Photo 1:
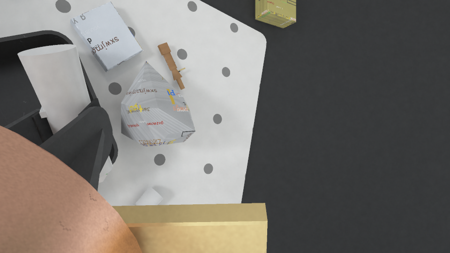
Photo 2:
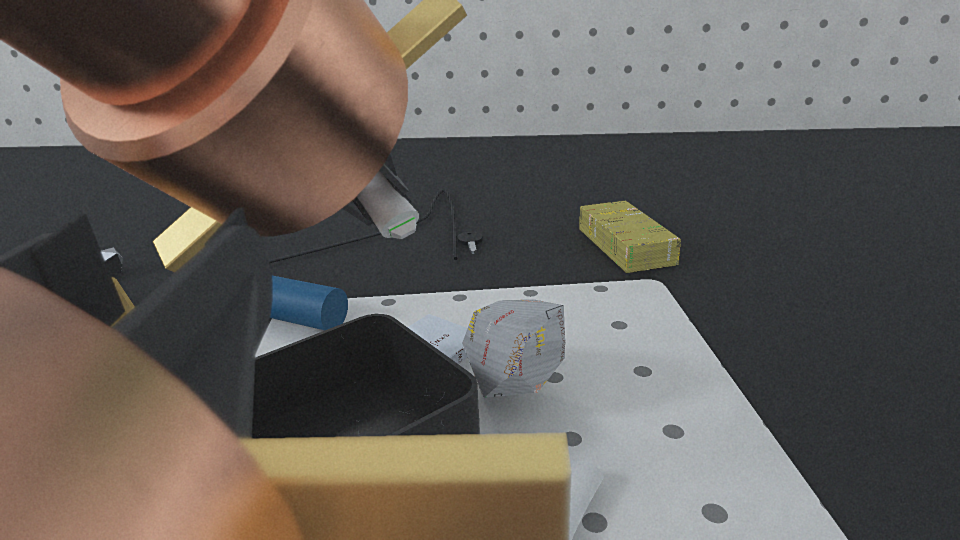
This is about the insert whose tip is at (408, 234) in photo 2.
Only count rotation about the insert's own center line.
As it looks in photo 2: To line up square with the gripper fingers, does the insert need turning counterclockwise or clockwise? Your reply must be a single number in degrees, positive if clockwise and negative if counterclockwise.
-24

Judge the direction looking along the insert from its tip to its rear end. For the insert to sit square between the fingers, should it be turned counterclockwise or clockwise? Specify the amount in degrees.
Counterclockwise, 24°

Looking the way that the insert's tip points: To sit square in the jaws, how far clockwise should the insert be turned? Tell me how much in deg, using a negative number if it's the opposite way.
24

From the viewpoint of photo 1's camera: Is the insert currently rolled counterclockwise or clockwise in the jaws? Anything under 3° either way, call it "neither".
Counterclockwise
